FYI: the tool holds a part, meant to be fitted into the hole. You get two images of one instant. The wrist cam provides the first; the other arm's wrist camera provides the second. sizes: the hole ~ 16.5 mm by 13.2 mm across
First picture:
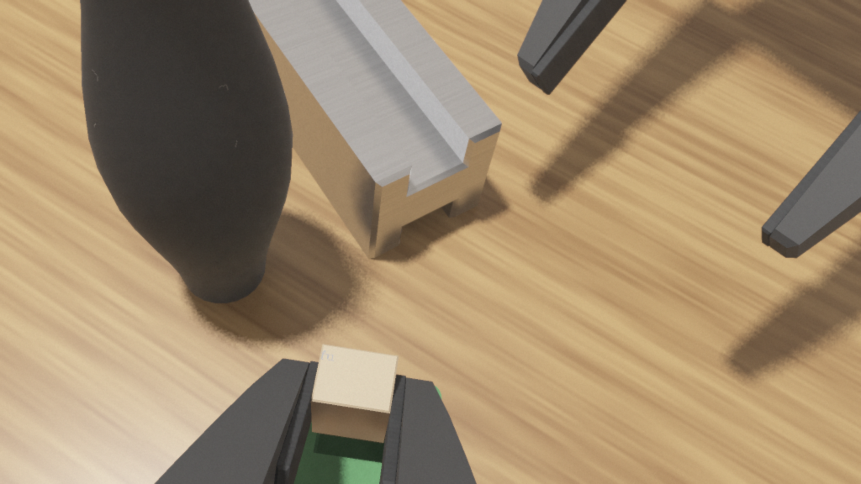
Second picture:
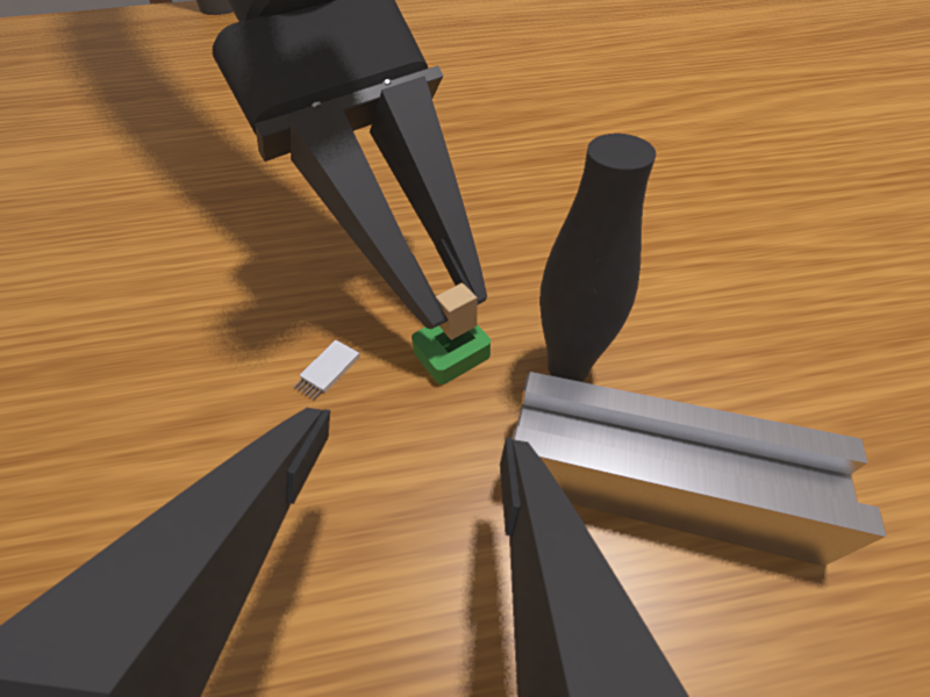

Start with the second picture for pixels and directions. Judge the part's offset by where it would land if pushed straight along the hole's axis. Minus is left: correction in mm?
-1.5 mm
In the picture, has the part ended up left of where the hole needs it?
No
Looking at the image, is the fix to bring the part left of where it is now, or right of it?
The fix is to bring it left.
